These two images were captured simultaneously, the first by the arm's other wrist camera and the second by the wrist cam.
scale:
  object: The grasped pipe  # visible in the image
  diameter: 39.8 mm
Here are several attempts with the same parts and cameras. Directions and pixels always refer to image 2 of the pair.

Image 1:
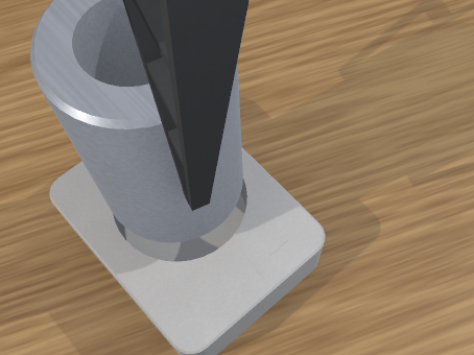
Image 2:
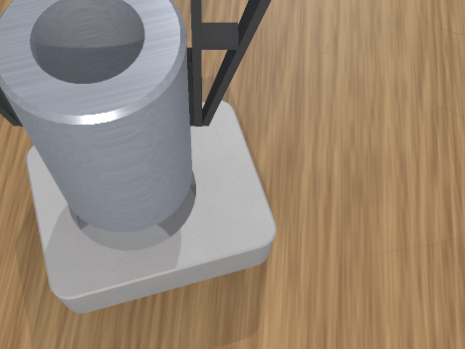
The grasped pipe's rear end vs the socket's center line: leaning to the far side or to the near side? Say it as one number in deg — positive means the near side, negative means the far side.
0

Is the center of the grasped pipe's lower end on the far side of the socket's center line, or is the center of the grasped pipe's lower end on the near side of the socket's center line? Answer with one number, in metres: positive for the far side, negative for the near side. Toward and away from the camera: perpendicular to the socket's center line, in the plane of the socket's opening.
0.000

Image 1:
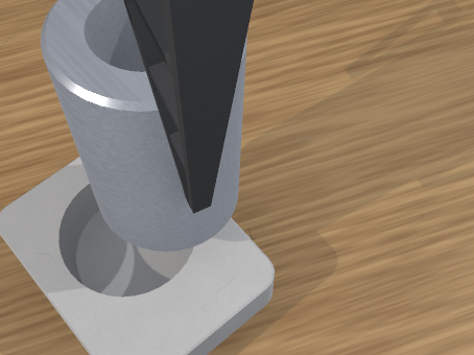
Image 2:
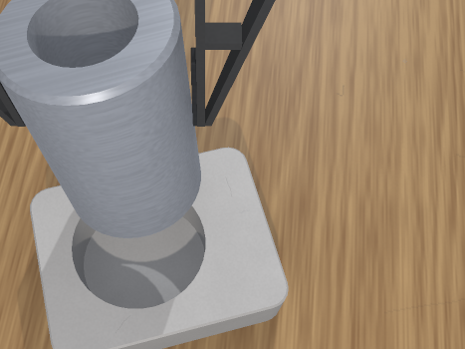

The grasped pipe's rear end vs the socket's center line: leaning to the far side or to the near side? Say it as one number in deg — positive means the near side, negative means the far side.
-7

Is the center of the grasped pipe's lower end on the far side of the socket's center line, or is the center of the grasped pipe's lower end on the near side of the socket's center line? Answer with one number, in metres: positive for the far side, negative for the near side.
0.015

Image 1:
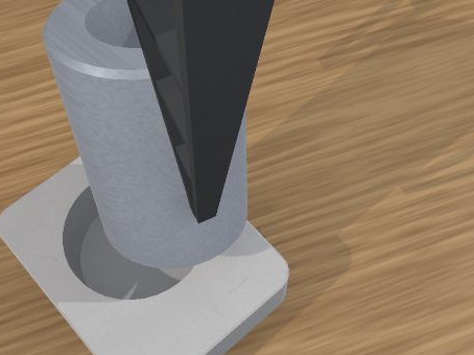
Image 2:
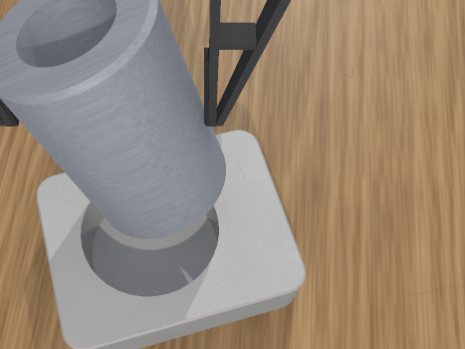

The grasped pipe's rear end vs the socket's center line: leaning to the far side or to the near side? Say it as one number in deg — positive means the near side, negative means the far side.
-12

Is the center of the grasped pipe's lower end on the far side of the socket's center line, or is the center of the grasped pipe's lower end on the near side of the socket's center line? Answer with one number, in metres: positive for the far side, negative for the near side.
0.011
